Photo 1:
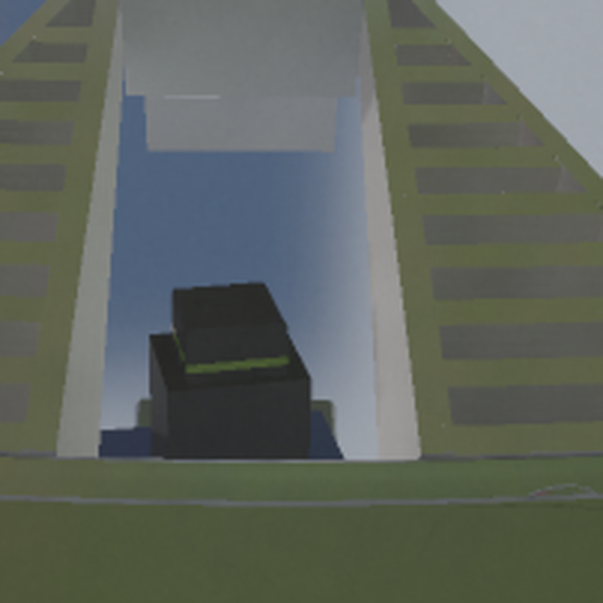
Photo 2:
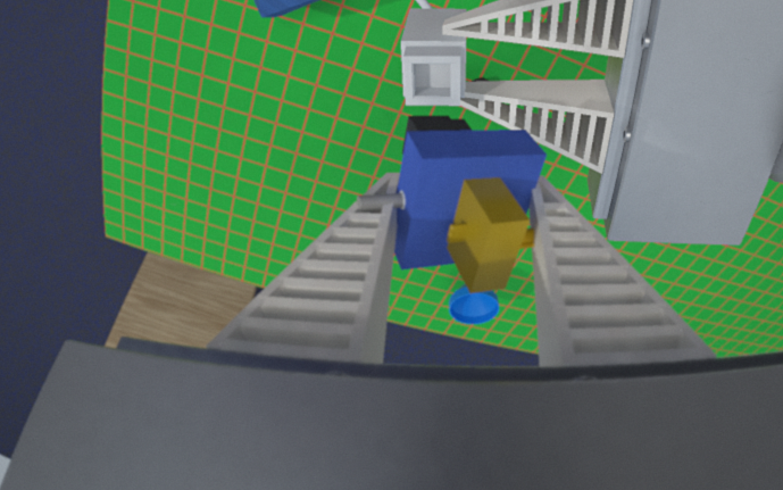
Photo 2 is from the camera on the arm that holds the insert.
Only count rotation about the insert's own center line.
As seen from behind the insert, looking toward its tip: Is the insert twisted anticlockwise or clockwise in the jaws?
clockwise
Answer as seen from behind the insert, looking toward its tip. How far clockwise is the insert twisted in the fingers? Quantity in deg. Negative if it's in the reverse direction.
12
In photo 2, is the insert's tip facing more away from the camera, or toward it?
away
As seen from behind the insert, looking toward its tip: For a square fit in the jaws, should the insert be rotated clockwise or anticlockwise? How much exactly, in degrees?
12° anticlockwise
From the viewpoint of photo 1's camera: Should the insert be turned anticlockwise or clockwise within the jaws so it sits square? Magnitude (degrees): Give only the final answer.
12° clockwise
